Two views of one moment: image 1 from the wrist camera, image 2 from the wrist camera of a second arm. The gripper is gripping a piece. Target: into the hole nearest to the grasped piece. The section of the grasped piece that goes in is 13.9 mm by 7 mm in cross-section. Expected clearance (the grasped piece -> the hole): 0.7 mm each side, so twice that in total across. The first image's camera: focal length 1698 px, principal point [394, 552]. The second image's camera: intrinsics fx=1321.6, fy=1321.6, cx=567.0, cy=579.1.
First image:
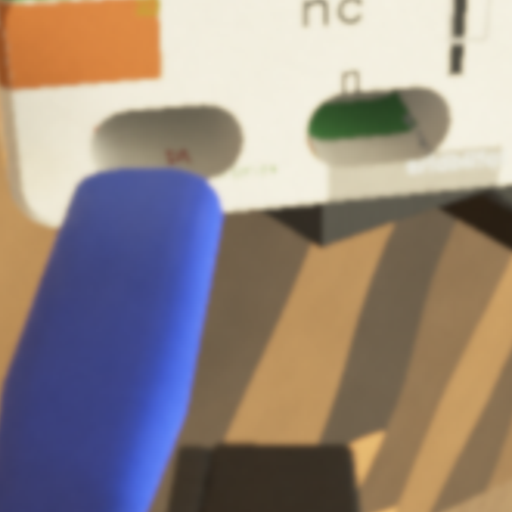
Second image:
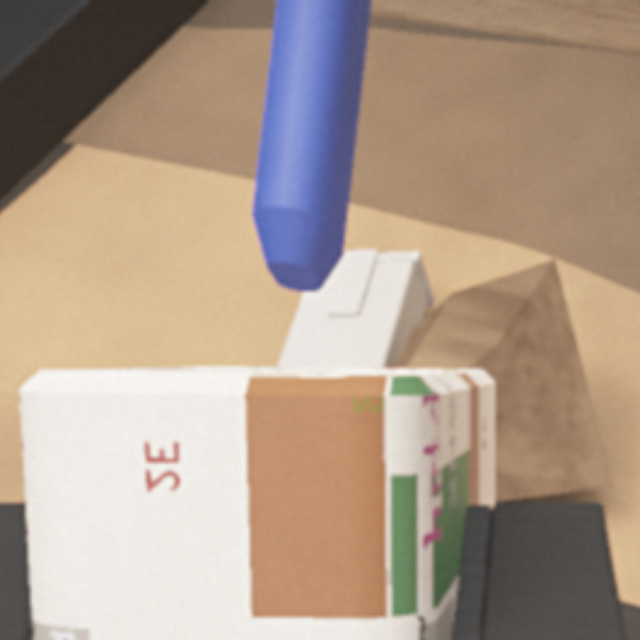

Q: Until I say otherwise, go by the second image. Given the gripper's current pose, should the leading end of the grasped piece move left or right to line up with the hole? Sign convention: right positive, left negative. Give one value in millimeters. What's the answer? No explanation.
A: -0.6
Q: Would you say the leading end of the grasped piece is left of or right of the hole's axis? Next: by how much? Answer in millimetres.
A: 0.6 mm right
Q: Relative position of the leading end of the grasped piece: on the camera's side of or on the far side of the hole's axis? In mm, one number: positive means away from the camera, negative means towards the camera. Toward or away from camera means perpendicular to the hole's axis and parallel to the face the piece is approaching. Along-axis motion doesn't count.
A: 2.8
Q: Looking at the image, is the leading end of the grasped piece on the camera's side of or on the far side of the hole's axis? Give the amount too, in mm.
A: 2.8 mm to the far side
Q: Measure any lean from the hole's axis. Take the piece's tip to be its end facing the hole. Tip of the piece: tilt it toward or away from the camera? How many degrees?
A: Away, 14°
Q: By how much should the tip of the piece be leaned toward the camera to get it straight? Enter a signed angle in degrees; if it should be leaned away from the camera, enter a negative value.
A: -14°
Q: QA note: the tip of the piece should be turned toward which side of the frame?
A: Right
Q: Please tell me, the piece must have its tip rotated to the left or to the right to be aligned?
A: To the right.
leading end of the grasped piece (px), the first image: [151, 188]
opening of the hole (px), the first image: [167, 145]
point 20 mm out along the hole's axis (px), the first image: [205, 249]
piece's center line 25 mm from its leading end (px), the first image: [116, 316]
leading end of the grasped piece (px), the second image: [294, 277]
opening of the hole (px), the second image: [289, 368]
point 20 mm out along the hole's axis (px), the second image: [283, 137]
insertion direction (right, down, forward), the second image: [-0.01, 0.99, 0.16]
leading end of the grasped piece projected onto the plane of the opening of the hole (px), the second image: [296, 368]
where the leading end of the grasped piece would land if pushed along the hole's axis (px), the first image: [138, 148]
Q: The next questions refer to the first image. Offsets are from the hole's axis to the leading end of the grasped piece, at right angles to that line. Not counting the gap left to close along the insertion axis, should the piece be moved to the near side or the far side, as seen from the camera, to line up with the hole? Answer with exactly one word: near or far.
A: far
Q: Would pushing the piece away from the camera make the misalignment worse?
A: No
